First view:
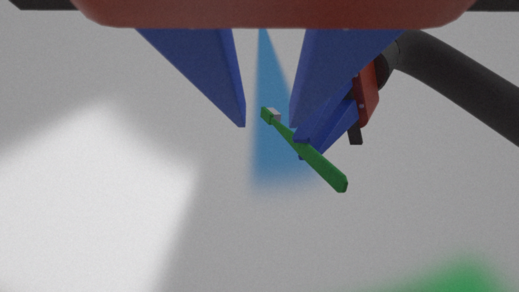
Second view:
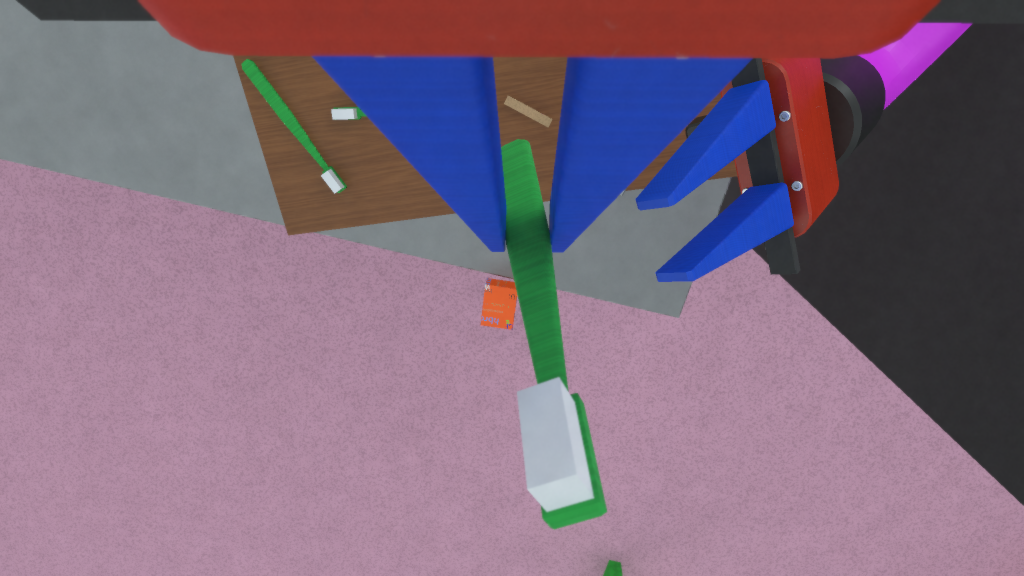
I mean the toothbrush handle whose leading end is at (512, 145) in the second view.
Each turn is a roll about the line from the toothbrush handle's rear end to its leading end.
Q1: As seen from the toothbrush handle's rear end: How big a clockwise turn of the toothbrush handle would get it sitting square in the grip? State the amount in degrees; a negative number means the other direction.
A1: +24

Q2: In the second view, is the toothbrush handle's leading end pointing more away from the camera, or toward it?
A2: away
